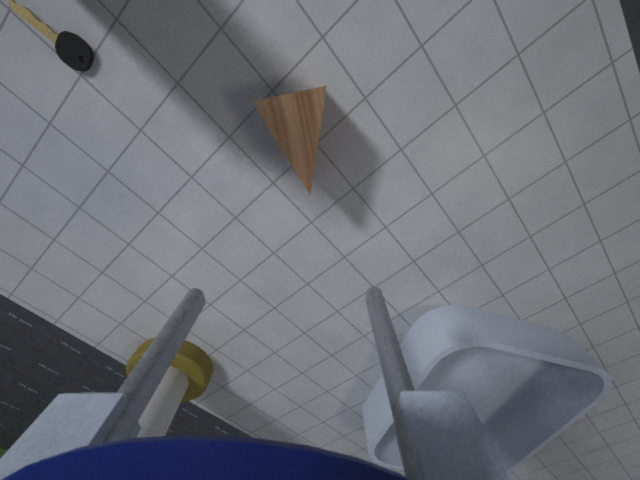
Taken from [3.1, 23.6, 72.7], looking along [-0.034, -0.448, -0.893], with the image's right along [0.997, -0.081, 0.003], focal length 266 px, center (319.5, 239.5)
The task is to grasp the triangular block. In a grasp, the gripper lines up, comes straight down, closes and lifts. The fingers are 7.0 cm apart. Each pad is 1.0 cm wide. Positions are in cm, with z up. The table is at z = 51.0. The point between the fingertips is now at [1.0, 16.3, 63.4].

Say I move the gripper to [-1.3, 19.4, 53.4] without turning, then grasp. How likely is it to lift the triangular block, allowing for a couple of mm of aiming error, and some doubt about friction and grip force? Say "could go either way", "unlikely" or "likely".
could go either way

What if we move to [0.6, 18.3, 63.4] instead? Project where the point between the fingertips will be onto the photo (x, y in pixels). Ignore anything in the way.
[268, 256]

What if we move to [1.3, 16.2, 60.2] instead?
[298, 259]
